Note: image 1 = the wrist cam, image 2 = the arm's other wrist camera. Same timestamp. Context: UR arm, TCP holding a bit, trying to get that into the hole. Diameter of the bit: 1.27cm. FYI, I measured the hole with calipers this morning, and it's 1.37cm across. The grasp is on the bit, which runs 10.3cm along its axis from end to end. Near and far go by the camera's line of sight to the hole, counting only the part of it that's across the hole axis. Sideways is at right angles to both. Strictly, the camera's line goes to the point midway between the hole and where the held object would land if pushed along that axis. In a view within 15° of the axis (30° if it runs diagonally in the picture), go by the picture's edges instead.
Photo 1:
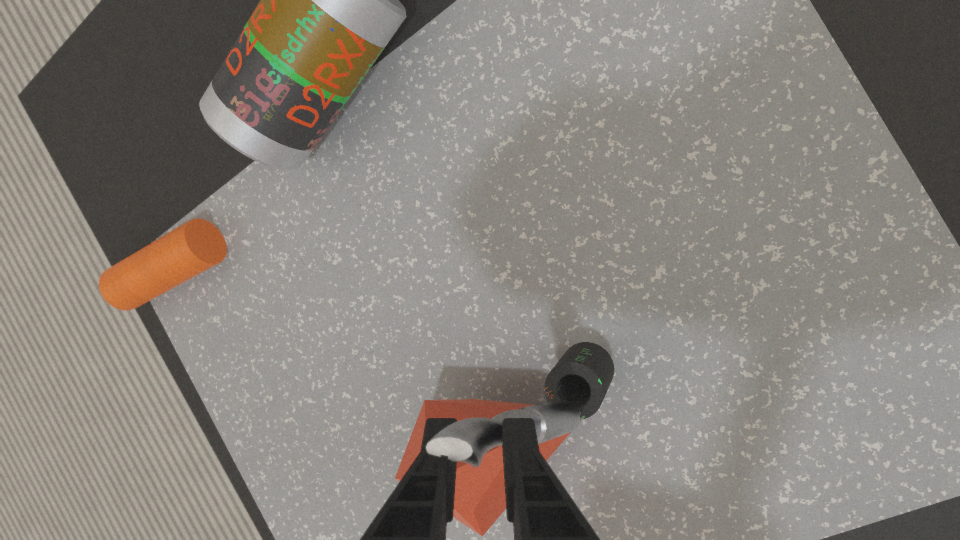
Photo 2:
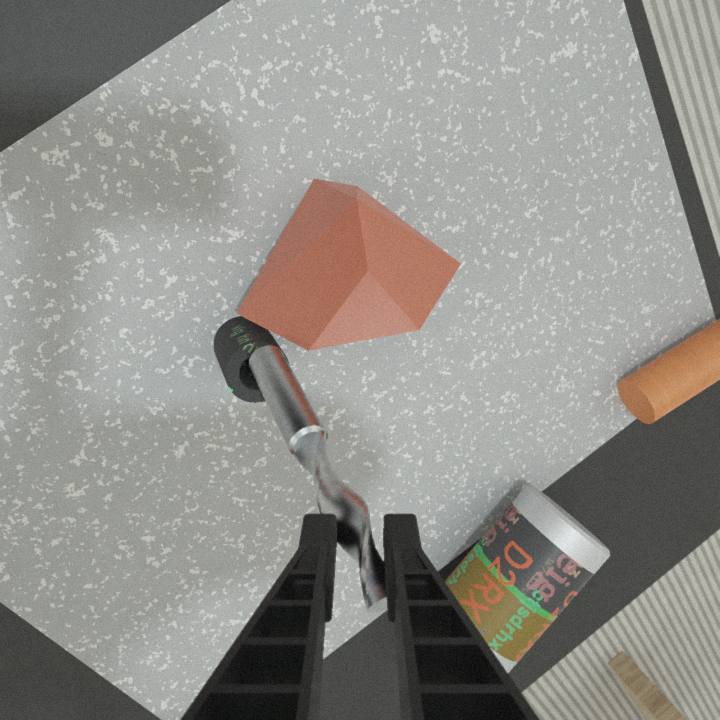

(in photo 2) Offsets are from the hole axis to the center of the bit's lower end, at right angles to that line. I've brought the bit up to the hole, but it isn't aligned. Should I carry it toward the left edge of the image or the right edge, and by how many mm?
The left edge, 5 mm
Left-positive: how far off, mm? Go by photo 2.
-5 mm
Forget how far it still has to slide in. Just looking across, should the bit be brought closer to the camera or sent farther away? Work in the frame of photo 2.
farther away
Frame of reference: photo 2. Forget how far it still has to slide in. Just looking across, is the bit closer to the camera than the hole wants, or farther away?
closer
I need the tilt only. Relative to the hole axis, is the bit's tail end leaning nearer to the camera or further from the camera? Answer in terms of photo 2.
further
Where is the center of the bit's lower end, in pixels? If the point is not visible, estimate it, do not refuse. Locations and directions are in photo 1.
(565, 416)
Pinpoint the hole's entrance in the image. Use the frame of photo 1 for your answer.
(573, 391)
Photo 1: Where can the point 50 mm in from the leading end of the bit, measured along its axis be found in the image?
(522, 428)
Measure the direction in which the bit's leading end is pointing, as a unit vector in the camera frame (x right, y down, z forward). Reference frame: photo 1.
[0.40, 0.14, 0.91]
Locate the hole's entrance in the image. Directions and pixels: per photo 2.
(258, 372)
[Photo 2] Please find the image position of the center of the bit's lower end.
(265, 358)
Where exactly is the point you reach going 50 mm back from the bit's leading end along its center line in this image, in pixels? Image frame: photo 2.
(314, 452)
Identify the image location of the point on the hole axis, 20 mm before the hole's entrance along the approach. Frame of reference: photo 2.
(269, 394)
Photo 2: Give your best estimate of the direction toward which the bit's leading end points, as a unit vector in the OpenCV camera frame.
[-0.40, -0.57, 0.72]
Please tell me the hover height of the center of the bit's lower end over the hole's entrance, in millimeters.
7 mm
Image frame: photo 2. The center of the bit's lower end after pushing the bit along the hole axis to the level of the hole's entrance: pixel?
(261, 351)
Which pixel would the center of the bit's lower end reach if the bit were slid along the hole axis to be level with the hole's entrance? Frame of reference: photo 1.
(568, 410)
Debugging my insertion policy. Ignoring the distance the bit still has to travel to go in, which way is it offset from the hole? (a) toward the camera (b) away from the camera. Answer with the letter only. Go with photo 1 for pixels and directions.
b
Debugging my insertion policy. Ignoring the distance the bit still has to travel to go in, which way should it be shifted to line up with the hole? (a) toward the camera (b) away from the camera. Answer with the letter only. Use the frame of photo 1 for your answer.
a
